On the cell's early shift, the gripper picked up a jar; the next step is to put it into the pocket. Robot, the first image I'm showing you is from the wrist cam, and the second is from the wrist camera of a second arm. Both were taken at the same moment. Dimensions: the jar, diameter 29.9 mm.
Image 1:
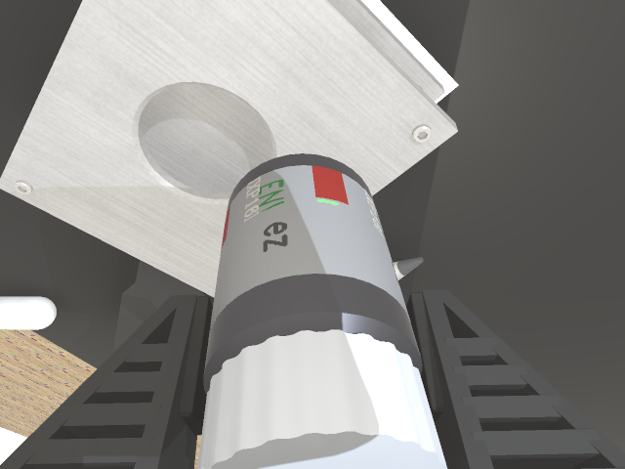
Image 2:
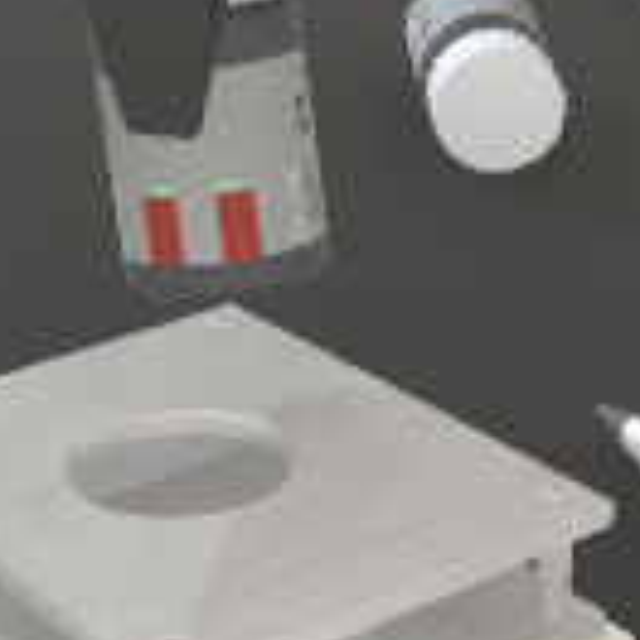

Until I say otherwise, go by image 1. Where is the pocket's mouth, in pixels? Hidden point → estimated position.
(205, 150)

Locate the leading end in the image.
(300, 213)

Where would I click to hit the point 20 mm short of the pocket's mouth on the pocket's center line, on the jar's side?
(184, 207)

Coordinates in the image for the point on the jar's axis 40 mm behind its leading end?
(314, 385)

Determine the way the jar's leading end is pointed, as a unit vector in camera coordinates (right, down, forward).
[-0.06, -0.64, 0.77]

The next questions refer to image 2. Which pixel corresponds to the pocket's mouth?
(181, 460)

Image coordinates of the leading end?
(230, 279)

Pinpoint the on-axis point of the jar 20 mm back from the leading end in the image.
(211, 147)

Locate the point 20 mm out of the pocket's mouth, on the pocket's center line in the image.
(172, 330)

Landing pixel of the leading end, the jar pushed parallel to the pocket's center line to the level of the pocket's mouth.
(236, 391)

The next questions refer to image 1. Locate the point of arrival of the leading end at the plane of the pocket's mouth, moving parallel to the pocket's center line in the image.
(305, 161)

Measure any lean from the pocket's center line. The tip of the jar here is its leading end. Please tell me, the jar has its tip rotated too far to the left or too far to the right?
Too far to the left.

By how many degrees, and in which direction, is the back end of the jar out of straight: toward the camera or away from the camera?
8°, toward the camera

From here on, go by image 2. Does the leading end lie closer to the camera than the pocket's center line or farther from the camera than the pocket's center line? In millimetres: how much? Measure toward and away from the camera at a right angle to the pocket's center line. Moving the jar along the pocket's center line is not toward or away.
farther, 21.9 mm
